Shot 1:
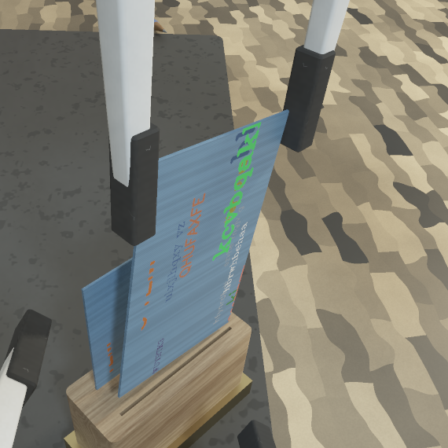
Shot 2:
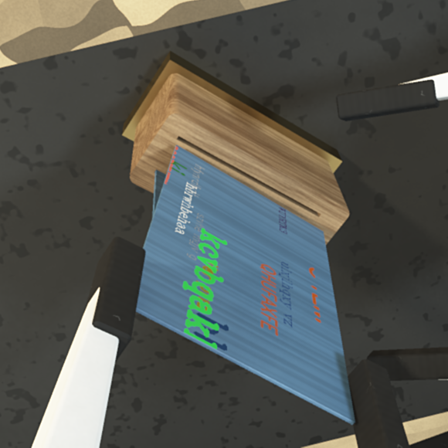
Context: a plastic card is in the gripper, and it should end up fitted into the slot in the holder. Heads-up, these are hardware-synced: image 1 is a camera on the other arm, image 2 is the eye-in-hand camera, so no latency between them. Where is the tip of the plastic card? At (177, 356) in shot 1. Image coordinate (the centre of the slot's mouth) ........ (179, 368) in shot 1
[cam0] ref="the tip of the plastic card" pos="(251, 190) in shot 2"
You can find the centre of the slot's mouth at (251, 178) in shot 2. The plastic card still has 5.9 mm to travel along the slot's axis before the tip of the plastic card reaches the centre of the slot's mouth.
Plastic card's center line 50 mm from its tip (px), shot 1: (200, 246)
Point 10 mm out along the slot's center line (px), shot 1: (180, 351)
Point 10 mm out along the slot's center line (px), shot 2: (254, 193)
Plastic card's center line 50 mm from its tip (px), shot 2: (248, 273)
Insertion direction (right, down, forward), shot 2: [-0.12, -0.46, 0.88]
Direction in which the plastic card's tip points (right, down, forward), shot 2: [-0.02, -0.38, 0.92]
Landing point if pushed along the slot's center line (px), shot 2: (249, 181)
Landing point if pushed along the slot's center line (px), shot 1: (176, 366)
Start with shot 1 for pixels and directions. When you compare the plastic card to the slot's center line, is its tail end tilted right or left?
Right
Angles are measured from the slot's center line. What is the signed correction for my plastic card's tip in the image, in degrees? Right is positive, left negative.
6°
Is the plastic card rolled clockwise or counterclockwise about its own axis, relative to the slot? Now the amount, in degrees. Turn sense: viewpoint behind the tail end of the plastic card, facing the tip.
Counterclockwise, 1°
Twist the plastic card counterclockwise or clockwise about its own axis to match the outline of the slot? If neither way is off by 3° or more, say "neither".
neither
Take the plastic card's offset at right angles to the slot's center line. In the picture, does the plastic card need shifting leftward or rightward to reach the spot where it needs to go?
It needs shifting rightward.
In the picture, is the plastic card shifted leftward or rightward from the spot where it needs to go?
It's shifted leftward.
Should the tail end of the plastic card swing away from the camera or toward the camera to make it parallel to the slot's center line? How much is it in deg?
Toward, 5°
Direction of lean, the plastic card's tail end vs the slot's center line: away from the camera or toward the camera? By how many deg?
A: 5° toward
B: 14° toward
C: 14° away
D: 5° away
D
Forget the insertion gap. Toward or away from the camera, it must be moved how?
Toward the camera
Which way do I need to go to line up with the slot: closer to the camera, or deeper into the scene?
Closer to the camera.
